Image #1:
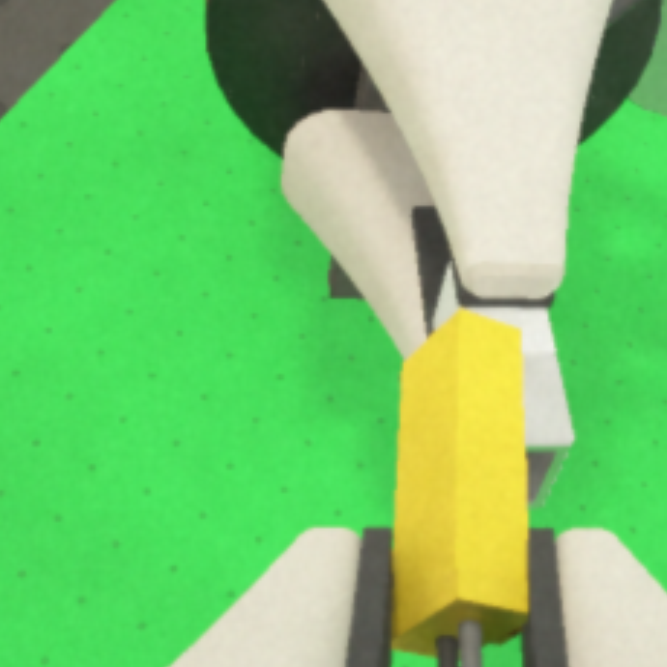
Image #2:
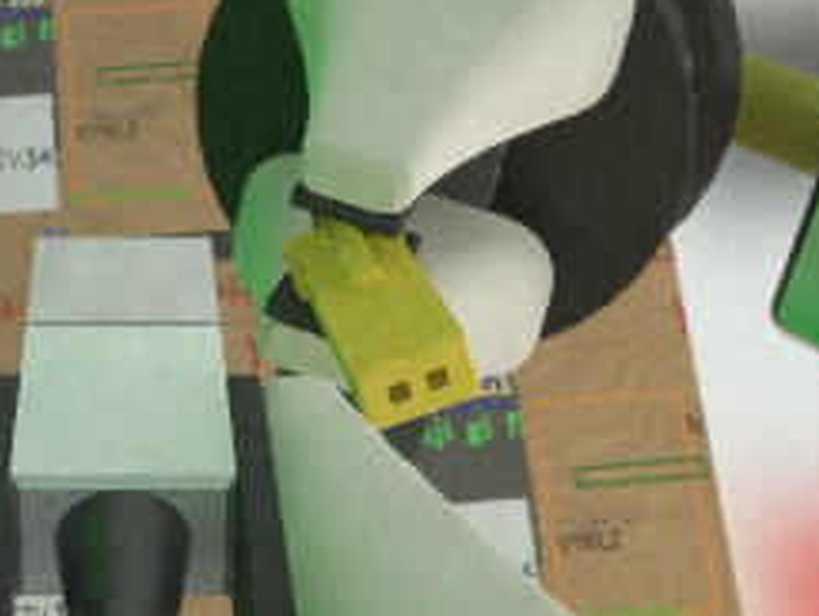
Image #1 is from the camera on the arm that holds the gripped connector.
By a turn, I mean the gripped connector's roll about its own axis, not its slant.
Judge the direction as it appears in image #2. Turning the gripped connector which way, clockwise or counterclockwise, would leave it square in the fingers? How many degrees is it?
clockwise, 29°

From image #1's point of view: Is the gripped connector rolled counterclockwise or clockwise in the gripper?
clockwise

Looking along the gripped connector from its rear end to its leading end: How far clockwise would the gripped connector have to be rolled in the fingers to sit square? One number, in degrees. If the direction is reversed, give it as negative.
-29
